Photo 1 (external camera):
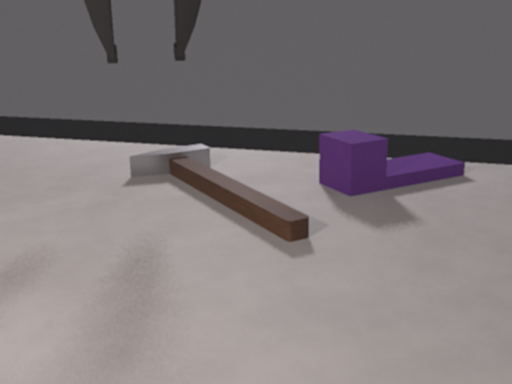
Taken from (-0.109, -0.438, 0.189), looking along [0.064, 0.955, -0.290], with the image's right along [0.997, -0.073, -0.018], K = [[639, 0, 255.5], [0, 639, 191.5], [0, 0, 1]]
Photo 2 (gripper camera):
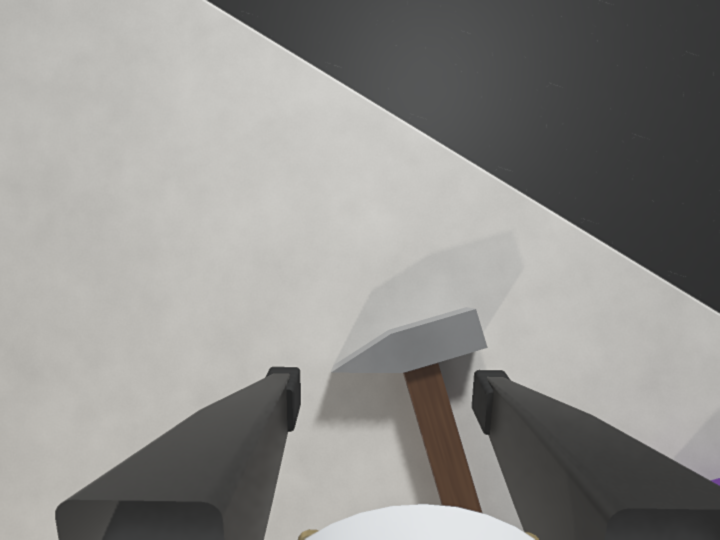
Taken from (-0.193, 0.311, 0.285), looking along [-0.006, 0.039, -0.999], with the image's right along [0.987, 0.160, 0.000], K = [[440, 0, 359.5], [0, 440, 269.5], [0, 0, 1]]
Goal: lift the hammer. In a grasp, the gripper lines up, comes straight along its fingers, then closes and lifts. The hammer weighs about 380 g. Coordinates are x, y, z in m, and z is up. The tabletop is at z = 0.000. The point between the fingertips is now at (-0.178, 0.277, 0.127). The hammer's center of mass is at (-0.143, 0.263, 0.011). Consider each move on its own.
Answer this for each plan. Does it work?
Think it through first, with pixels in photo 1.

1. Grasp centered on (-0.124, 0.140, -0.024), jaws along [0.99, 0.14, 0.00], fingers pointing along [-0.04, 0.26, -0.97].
Open fingertips: (168, 233) and (231, 227)
Their height above the table: -0.024 m
Way in: a finger hits the hammer at (244, 191).
Answer: No.

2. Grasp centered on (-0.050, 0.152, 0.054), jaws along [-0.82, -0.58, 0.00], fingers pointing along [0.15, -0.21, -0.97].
Open fingertips: (250, 150) and (298, 140)
Their height above the table: 0.054 m
Way in: clear.
Between the pads: nothing. They close 0.037 m short of it.
Answer: No.
